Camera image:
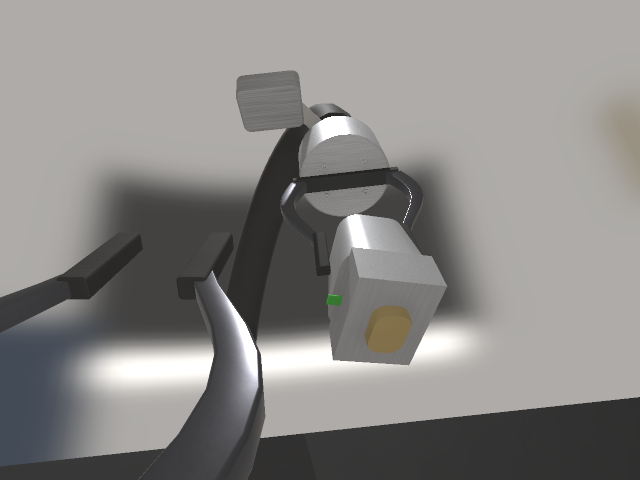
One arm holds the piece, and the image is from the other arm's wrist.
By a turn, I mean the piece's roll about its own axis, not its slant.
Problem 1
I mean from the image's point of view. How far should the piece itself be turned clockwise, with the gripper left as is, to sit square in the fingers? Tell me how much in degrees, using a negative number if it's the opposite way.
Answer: -16
